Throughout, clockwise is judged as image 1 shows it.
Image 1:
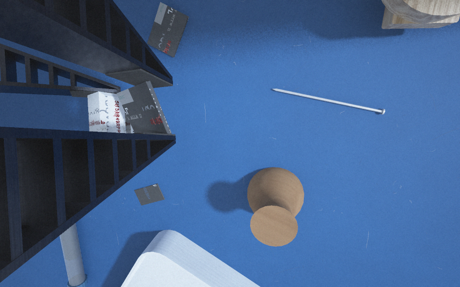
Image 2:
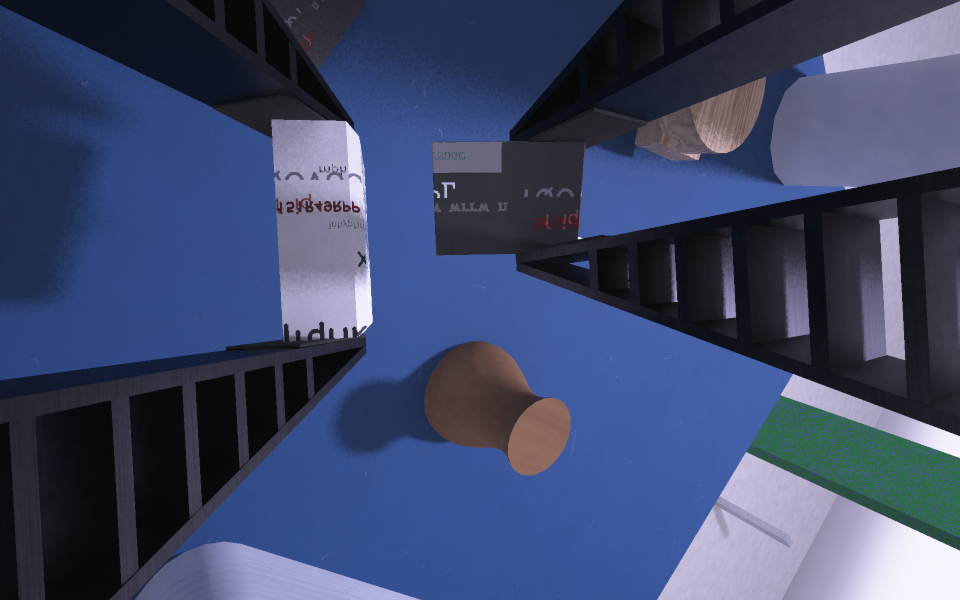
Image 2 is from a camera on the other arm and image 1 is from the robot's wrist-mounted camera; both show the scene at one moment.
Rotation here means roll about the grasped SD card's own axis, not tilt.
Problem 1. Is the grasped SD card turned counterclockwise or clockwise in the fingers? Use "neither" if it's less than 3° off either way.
counterclockwise
